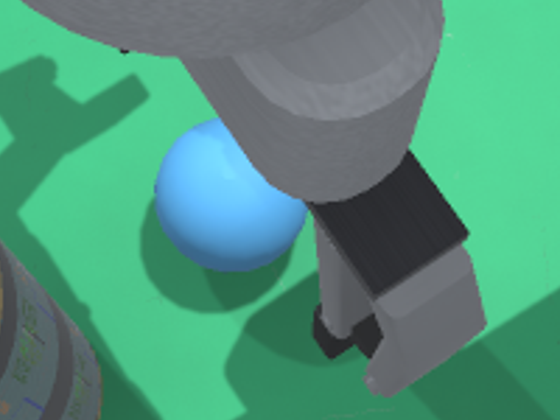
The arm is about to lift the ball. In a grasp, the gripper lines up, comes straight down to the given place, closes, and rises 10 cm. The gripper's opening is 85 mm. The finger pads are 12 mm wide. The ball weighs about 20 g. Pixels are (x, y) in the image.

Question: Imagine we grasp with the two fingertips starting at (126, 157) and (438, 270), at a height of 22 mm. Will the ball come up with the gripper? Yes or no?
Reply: Yes
